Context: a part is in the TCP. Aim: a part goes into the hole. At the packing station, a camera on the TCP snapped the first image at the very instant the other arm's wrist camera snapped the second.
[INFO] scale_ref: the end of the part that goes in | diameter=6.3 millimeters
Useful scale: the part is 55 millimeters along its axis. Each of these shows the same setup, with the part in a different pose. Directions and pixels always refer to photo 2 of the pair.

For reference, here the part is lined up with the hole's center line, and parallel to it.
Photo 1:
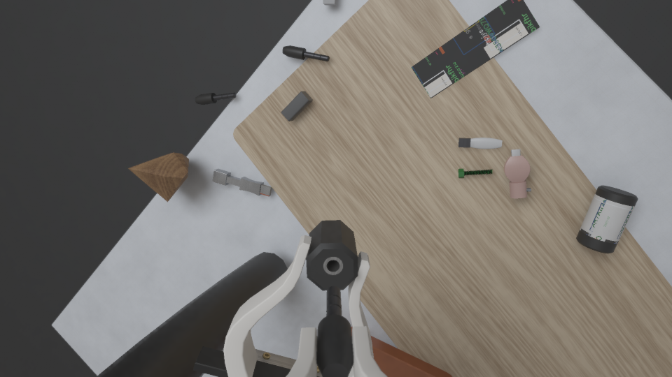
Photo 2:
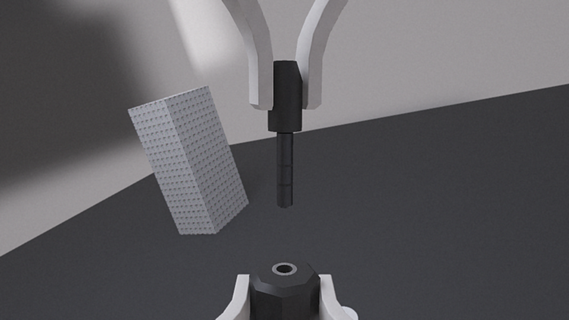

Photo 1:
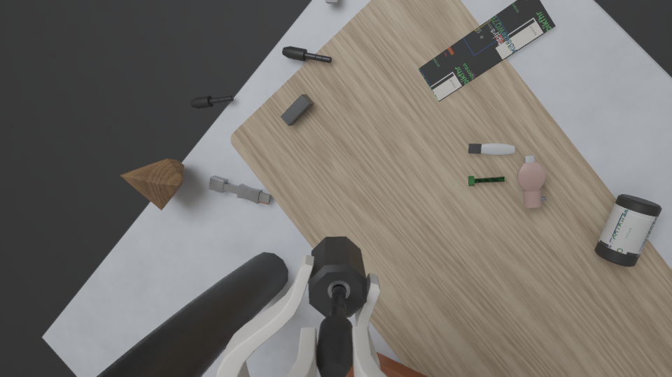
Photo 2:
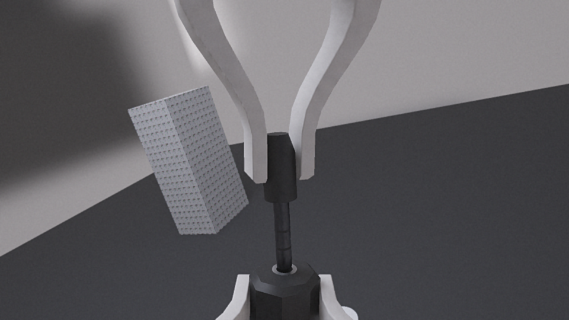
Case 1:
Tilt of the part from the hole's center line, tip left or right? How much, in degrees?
Right, 3.0°

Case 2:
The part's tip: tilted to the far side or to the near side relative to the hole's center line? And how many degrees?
Far side, 1.2°

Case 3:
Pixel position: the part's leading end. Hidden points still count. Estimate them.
(284, 267)

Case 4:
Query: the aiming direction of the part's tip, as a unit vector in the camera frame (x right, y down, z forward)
[0.05, 0.97, 0.22]

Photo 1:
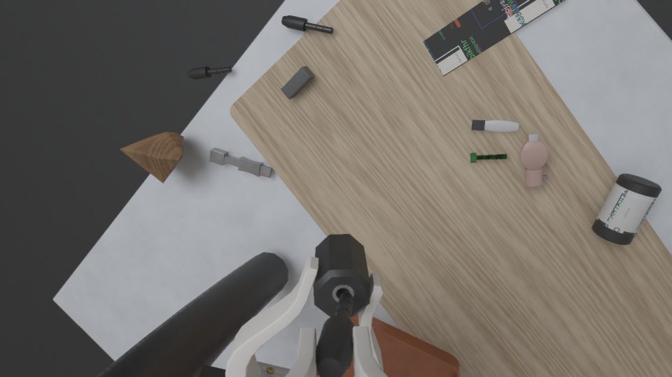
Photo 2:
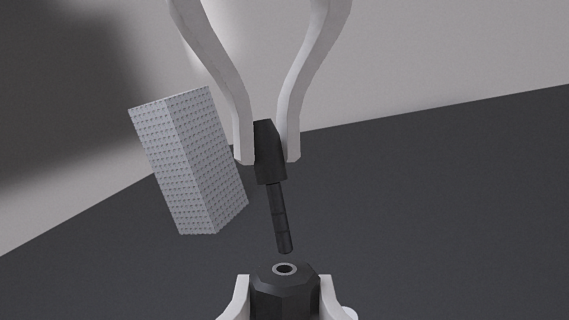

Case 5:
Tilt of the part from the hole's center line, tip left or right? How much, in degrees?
Right, 10.9°

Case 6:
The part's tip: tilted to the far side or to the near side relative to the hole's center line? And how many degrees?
Near side, 8.1°

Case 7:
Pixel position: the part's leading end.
(286, 252)

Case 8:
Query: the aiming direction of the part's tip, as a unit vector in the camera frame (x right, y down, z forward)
[0.19, 0.98, 0.06]

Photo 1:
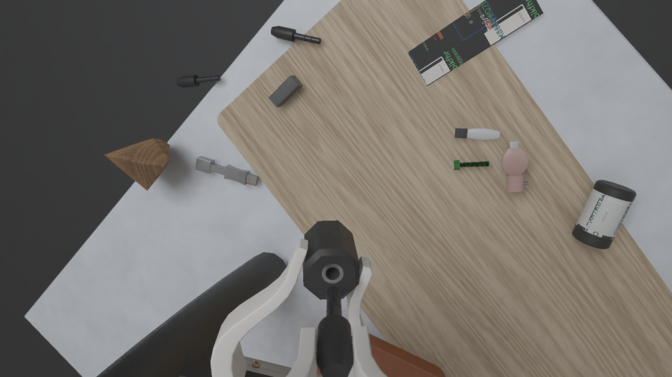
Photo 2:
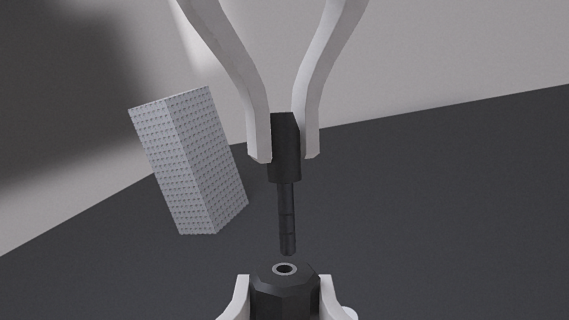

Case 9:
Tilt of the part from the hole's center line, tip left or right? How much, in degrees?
Right, 2.8°

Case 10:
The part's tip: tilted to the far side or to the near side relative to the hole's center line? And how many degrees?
Near side, 1.5°

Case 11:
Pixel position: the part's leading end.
(288, 253)

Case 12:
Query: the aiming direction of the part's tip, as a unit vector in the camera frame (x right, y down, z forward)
[0.05, 0.98, 0.18]

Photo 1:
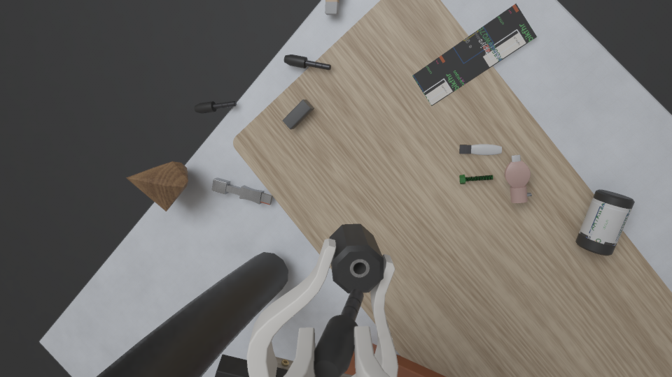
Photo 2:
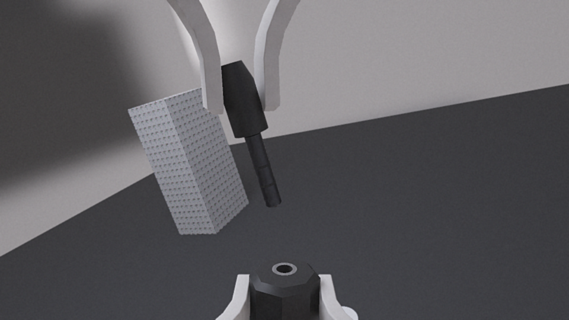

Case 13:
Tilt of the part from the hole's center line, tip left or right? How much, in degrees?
Right, 16.0°

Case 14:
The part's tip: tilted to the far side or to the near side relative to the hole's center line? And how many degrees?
Far side, 4.8°

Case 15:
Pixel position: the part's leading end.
(274, 205)

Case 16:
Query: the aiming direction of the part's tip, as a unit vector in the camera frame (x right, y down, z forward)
[0.27, 0.92, 0.28]

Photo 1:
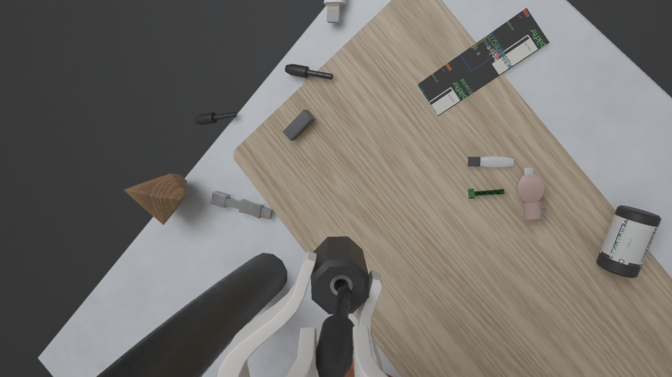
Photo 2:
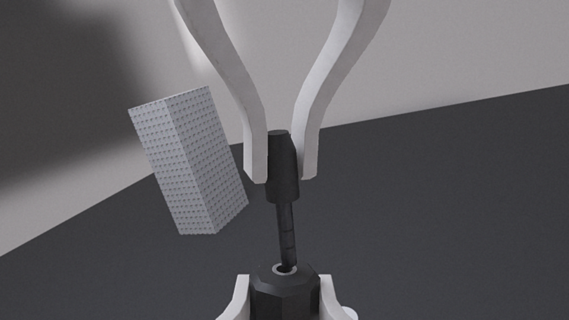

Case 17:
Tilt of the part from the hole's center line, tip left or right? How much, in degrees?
Right, 5.0°

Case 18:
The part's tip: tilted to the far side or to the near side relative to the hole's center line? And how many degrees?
Far side, 6.0°

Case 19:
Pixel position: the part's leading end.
(289, 264)

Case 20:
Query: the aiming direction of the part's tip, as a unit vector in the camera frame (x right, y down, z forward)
[0.09, 0.95, 0.30]
